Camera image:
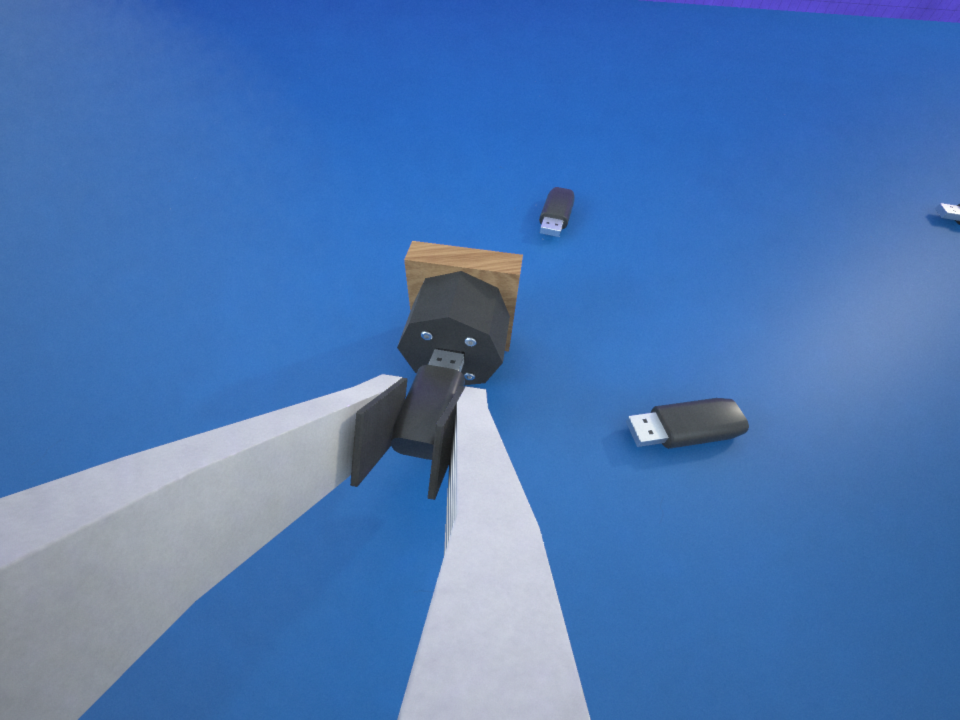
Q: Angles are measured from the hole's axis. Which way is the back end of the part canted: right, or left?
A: It's canted left.
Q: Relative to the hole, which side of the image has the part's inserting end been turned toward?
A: Right
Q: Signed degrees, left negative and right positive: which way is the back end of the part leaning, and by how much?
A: -4°
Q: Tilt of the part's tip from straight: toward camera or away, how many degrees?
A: Away, 9°
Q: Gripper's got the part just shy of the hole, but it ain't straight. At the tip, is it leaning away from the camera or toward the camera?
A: Away
